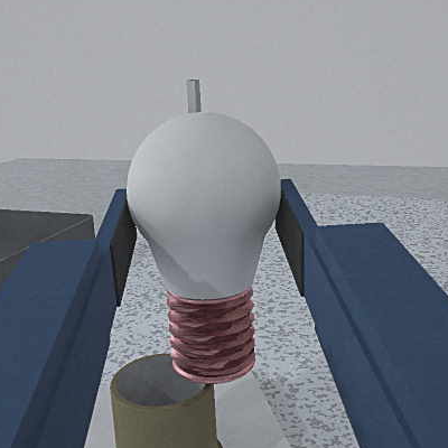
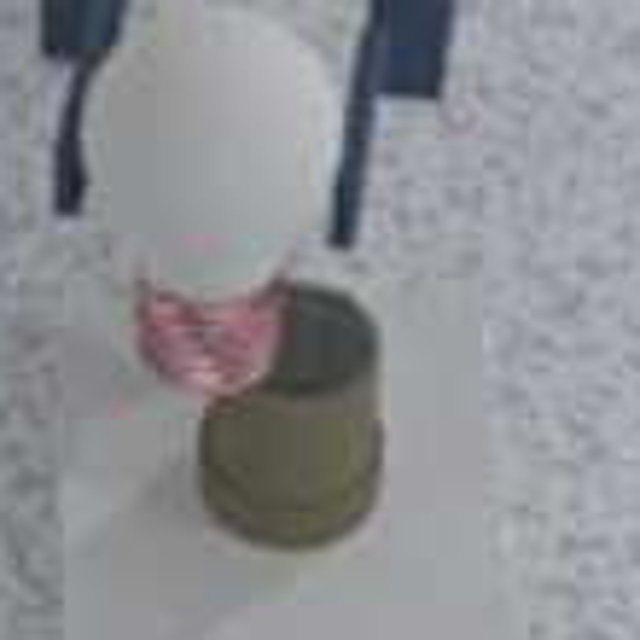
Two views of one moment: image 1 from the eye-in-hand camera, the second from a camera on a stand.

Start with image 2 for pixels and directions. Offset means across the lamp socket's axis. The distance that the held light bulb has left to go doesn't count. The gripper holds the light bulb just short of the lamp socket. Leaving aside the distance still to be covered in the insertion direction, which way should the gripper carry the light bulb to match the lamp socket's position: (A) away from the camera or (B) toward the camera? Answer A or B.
A

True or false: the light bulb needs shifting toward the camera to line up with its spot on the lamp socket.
False

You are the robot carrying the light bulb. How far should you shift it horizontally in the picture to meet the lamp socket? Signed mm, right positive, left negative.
+16.1 mm
